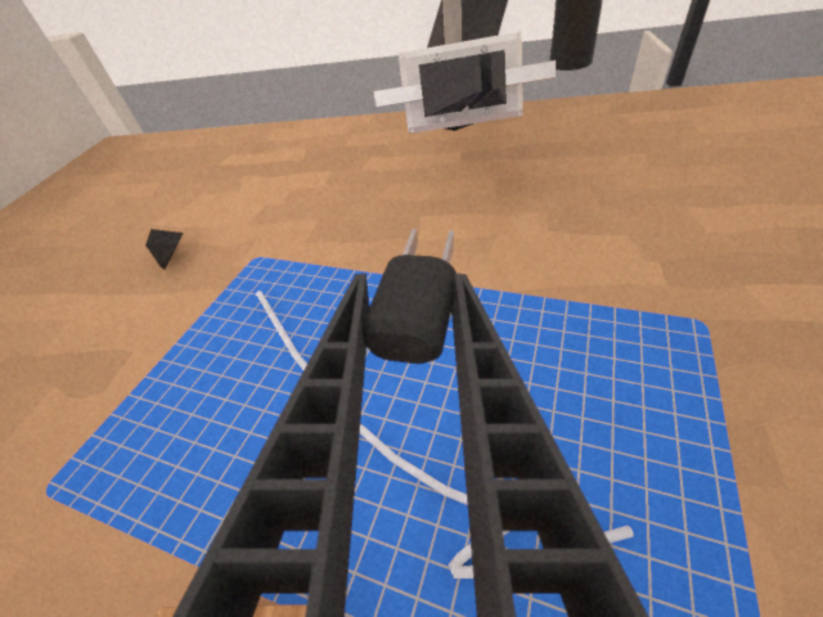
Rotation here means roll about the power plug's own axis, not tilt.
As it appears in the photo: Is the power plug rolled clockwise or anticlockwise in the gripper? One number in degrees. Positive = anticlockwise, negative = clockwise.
5.6
